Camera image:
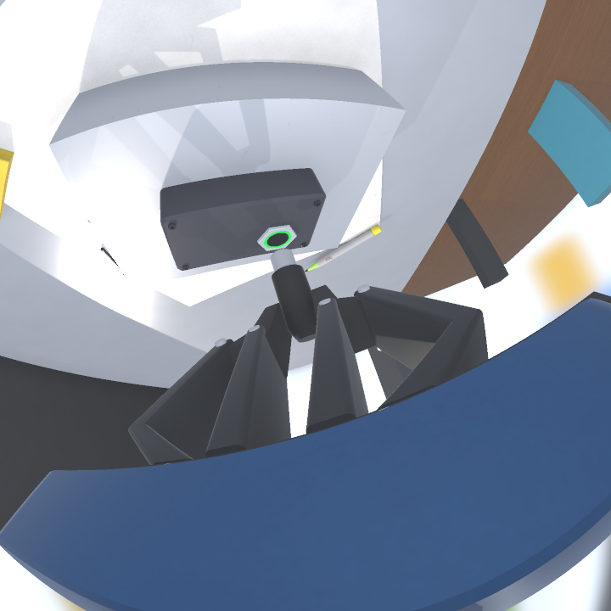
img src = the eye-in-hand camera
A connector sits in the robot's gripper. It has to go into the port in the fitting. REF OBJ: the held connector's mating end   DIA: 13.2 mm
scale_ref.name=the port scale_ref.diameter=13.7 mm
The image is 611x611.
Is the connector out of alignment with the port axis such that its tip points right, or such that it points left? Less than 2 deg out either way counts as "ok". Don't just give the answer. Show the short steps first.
Tip at [280, 252]
50 mm back along its center line: [308, 334]
If it were straight, that would be at [308, 334]
The difference has a component of 0.0 px right
At about 1.97 px/mm, that's 0.0 / 1.97 = 0.0 mm
Its tail end leans asin(0.0 / 50) = 0° that way
So: ok

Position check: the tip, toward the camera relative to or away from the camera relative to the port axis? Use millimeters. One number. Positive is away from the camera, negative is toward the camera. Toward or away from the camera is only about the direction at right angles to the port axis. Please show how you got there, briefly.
Tip at [280, 252], port at [277, 239]
Gap along the axis ≈ 10.4 mm
Pushed straight in, it lands at [275, 238]
Its miss has a component of 1.9 px toward the camera
Scale that way ≈ 0.92 px/mm
Offset = 1.9 / 0.92 = 2.1 mm
So: -2.1

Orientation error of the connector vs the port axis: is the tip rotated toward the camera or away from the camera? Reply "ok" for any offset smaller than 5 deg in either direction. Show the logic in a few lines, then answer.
If it were straight, the connector would be seen about 59° from end-on
It's seen about 59° from end-on
Its tail end leans 59 - 59 = 0°
So: ok

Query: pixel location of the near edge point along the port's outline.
[275, 233]

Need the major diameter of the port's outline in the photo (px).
23

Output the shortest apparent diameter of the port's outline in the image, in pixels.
12

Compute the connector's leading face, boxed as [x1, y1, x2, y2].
[272, 248, 288, 257]

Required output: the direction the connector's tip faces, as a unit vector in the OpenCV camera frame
[-0.31, -0.89, 0.34]

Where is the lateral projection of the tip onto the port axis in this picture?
[282, 254]

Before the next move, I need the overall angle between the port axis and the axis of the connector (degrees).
0
